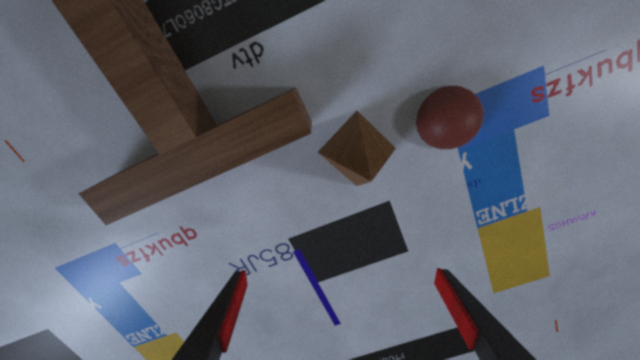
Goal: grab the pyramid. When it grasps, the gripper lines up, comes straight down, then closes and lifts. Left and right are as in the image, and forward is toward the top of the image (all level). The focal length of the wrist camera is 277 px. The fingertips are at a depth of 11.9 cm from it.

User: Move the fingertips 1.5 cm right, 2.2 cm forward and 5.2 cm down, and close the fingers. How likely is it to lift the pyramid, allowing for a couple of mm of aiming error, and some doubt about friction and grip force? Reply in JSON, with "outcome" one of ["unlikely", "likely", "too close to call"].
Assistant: {"outcome": "unlikely"}

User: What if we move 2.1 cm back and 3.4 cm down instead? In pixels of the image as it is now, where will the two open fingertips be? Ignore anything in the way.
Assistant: (264, 264) and (405, 263)

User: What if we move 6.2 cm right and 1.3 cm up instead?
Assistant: (399, 300) and (607, 298)
